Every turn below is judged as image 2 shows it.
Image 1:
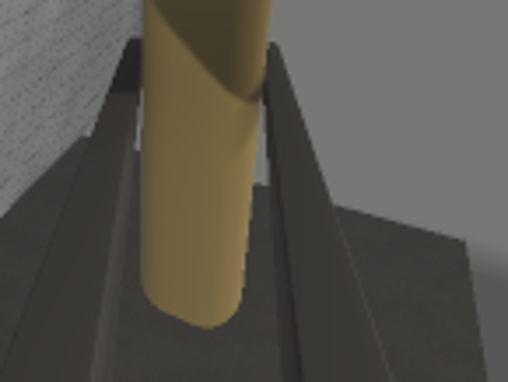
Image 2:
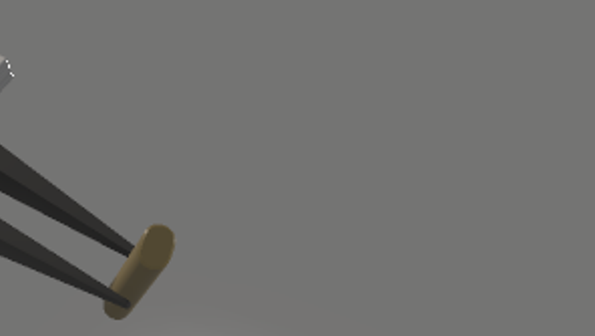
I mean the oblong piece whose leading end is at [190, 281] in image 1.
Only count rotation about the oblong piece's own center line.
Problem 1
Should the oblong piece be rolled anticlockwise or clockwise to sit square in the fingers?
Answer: clockwise
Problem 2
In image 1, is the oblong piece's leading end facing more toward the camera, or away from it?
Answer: away
